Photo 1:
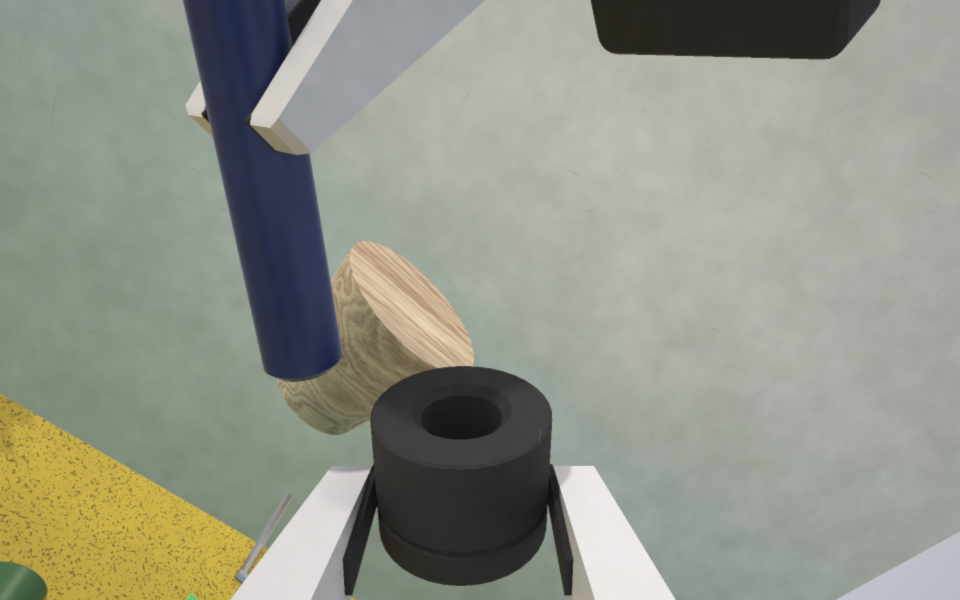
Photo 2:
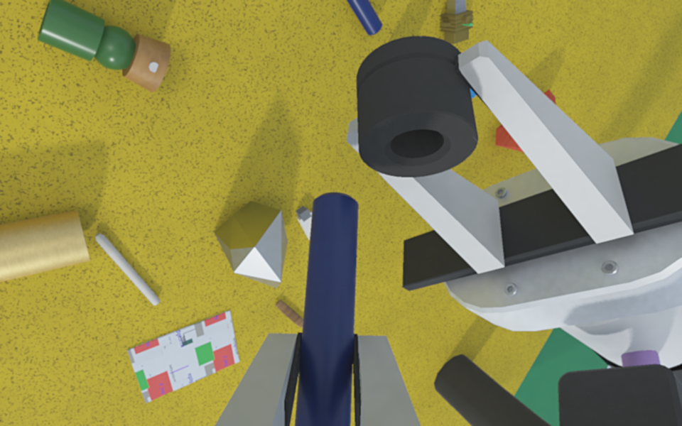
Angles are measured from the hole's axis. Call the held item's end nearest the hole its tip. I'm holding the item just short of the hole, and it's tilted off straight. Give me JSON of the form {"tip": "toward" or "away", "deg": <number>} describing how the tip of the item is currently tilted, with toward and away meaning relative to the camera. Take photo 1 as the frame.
{"tip": "toward", "deg": 2}
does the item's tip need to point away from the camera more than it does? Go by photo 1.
yes
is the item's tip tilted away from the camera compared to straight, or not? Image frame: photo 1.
no
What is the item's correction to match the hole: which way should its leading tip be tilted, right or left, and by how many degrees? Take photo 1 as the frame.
Left, 3 degrees
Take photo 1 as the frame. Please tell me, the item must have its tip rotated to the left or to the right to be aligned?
To the left.
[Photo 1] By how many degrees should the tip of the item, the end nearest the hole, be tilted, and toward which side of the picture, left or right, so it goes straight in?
3° to the left
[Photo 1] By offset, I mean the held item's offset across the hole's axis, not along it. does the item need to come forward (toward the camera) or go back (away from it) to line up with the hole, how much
forward, 8.1 mm
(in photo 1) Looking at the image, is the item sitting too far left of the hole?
Yes
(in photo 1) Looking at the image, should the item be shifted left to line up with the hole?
No
